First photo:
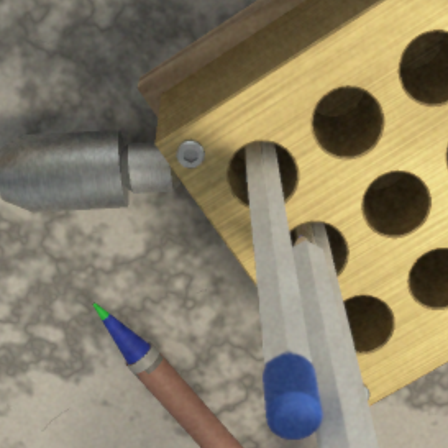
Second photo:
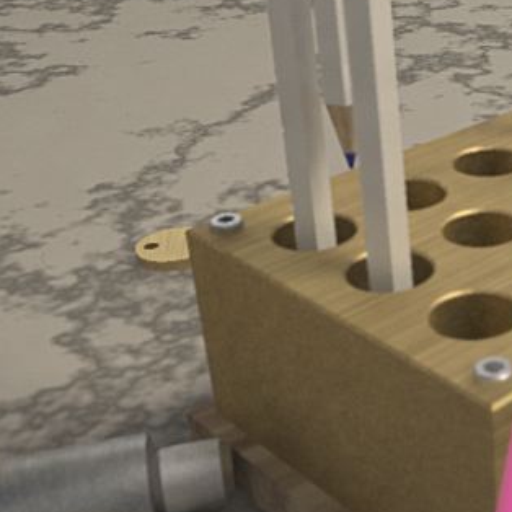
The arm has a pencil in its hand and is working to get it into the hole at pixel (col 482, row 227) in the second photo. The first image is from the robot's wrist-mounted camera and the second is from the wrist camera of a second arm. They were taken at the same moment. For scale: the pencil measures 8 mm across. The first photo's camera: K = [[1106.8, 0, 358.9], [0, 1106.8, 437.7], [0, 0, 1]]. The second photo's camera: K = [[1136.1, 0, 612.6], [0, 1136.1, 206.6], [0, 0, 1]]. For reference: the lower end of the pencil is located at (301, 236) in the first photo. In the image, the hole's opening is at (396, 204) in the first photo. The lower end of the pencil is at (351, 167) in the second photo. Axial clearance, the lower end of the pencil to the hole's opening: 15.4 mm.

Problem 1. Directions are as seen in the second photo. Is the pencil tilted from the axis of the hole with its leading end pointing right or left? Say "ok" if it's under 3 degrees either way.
ok
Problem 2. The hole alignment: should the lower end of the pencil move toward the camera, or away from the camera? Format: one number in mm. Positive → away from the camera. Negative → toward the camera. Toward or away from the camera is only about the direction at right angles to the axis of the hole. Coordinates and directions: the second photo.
4
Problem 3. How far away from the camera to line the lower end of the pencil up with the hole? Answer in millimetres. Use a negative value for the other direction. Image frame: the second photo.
4
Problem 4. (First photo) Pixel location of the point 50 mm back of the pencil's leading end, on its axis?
(321, 336)
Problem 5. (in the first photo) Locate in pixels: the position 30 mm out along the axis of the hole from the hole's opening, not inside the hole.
(417, 256)
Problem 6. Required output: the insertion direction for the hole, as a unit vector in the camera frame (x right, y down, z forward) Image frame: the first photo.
[-0.12, -0.53, 0.84]
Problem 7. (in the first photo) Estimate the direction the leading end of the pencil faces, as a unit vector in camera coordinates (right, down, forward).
[-0.12, -0.51, 0.85]
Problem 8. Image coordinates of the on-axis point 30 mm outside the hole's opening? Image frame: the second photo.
(475, 74)
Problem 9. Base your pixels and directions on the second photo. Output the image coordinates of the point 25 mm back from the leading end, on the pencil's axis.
(337, 28)
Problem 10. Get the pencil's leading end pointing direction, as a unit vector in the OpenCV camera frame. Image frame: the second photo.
[0.00, 0.91, 0.41]
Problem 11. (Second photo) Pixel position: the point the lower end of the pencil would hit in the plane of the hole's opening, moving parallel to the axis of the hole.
(359, 245)
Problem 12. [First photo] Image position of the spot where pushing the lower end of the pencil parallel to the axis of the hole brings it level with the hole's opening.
(296, 211)
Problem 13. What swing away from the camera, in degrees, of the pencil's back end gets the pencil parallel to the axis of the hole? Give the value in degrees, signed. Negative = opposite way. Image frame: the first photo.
1
